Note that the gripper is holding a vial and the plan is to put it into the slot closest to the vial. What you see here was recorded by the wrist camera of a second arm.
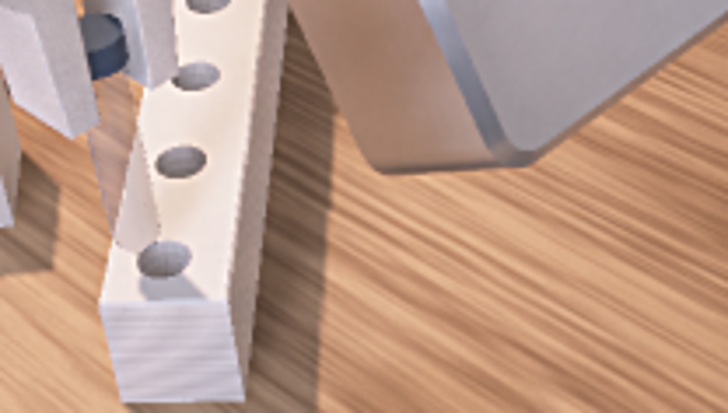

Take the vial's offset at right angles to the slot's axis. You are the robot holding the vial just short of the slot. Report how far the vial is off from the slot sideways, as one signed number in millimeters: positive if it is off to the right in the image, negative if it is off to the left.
-4 mm
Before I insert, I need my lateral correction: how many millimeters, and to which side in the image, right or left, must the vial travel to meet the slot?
4 mm, right
